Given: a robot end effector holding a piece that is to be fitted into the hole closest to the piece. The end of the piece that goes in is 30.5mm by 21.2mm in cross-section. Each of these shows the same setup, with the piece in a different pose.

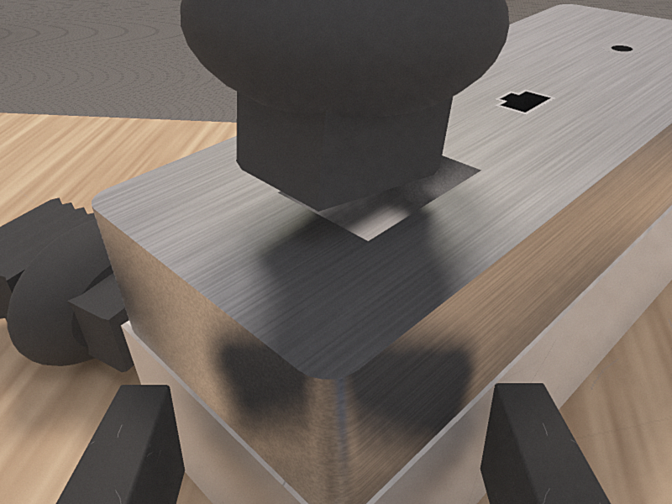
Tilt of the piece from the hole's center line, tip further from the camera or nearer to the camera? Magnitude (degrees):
Nearer, 7.4 degrees
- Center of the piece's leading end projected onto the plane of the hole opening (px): (341, 202)

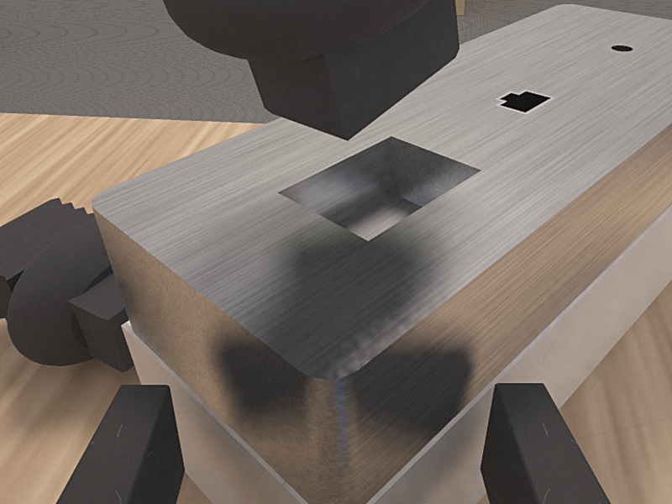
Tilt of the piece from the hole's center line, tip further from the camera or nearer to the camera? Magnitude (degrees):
Further, 7.6 degrees
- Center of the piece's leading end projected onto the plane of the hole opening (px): (363, 172)

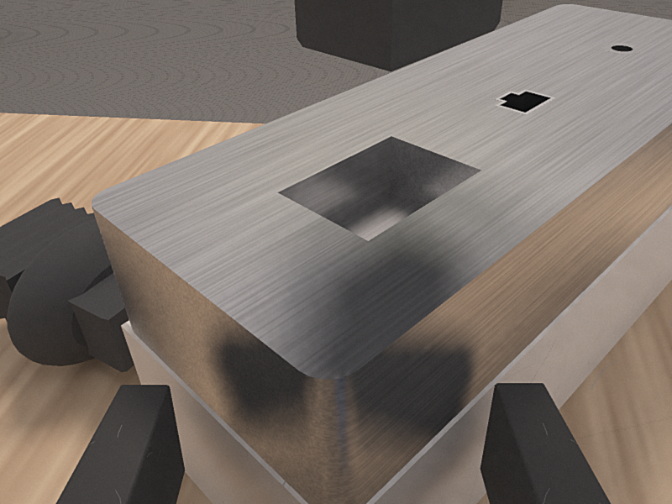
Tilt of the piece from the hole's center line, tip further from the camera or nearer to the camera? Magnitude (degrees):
Nearer, 0.6 degrees
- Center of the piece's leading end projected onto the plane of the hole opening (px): (396, 167)
